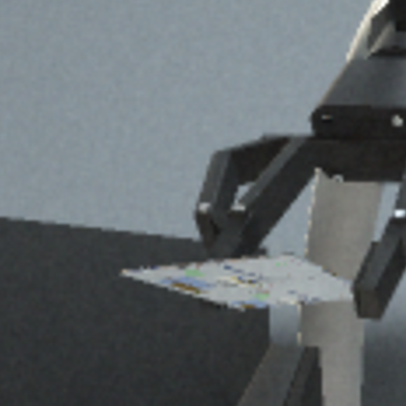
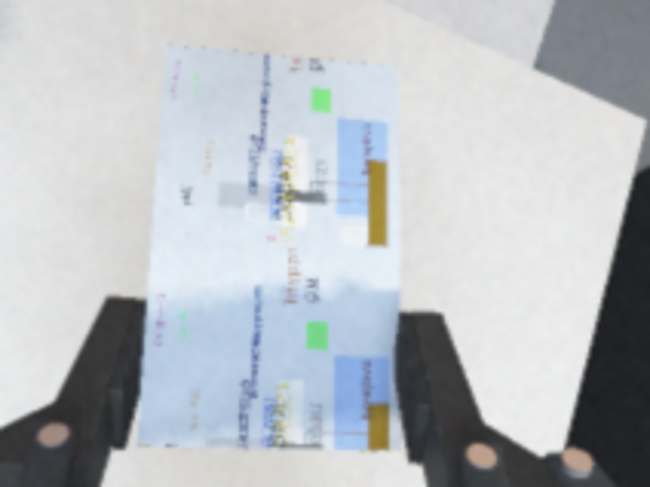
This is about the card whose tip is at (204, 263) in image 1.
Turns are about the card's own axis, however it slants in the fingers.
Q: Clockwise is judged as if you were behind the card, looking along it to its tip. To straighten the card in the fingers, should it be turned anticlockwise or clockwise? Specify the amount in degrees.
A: 8 degrees anticlockwise
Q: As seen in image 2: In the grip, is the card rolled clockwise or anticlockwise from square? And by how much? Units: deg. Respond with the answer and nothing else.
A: 8 degrees clockwise
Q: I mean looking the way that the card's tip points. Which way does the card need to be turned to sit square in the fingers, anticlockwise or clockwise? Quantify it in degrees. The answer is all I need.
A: 8 degrees anticlockwise
